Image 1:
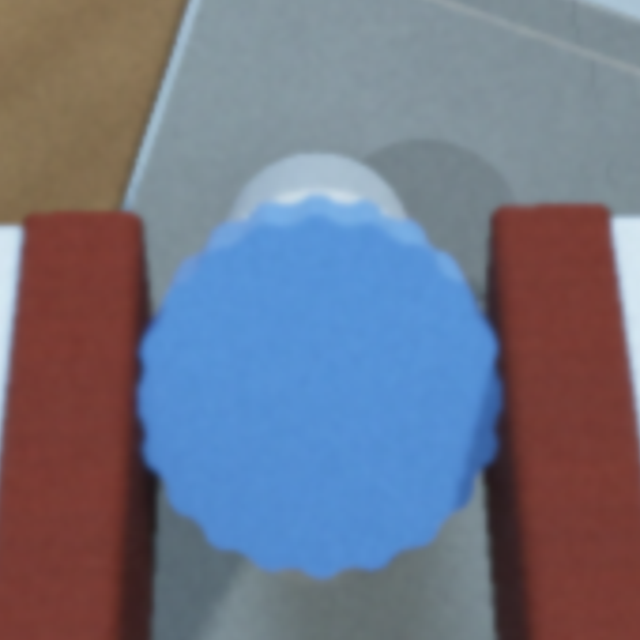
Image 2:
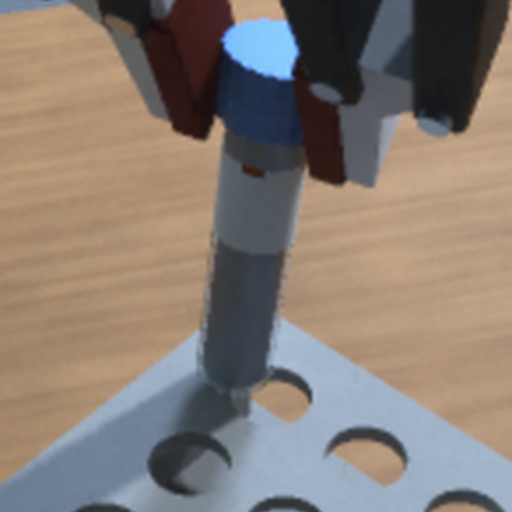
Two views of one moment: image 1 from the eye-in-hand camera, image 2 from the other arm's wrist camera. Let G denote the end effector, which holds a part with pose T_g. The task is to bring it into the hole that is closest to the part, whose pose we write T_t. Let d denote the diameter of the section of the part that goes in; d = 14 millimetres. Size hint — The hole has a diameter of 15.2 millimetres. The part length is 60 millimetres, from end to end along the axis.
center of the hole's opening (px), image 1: (422, 237)
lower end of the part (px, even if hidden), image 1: (317, 246)
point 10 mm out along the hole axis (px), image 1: (420, 274)
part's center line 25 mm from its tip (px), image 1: (317, 293)
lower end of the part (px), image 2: (232, 373)
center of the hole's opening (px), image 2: (271, 395)
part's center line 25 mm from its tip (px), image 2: (250, 254)
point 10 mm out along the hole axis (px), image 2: (273, 355)
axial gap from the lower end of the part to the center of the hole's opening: 2.7 mm
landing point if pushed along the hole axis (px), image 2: (232, 384)
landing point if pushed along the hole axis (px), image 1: (319, 236)
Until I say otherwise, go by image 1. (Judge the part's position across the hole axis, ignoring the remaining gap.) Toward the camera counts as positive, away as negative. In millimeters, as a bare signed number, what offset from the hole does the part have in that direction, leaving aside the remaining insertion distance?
-1.0
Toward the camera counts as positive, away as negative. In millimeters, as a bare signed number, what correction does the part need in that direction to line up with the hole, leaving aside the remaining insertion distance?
1.0
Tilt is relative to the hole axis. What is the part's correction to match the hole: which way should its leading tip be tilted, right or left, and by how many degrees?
Right, 2.4 degrees
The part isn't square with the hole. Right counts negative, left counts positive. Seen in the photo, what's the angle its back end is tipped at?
-2.4°
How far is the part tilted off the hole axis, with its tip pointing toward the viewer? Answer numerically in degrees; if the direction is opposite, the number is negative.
-8.9
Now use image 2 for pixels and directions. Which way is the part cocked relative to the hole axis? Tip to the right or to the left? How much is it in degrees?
left, 6.2°
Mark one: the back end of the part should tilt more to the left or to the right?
left
